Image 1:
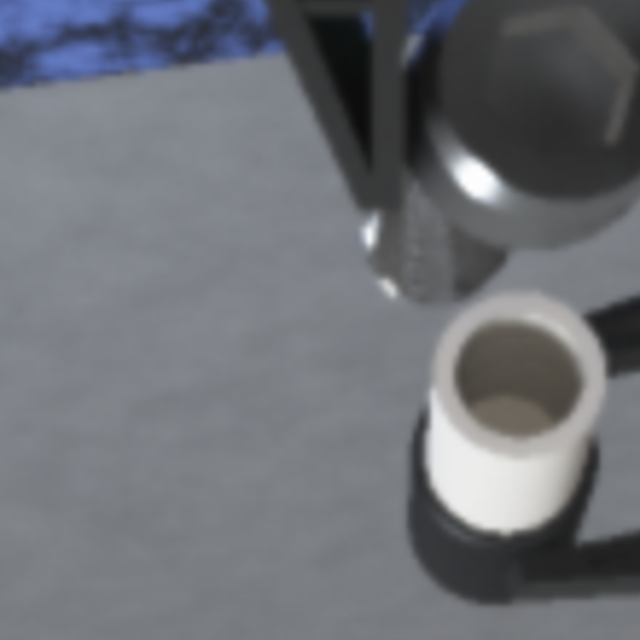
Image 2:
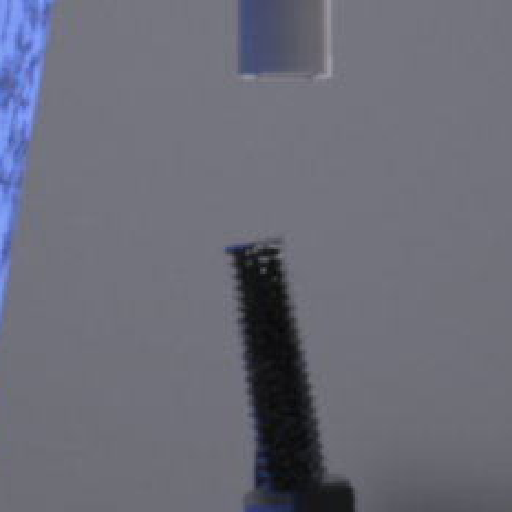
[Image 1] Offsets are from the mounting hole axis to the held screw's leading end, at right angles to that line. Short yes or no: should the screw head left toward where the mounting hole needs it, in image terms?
No

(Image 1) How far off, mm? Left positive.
7.8 mm

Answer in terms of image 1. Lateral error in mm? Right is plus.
-7.8 mm

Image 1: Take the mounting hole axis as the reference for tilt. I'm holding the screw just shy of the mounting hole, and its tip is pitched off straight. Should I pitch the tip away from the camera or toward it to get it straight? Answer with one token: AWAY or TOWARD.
TOWARD

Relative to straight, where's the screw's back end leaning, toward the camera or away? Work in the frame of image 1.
It's leaning toward the camera.

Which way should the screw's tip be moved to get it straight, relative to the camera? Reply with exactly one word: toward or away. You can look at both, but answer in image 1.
toward

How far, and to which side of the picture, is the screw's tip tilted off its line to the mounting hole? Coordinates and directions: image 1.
9° to the left

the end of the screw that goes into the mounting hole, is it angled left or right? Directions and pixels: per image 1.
left

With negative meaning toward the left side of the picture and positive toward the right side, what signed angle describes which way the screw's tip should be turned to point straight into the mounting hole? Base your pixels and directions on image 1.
+9°

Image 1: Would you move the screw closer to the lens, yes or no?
Yes
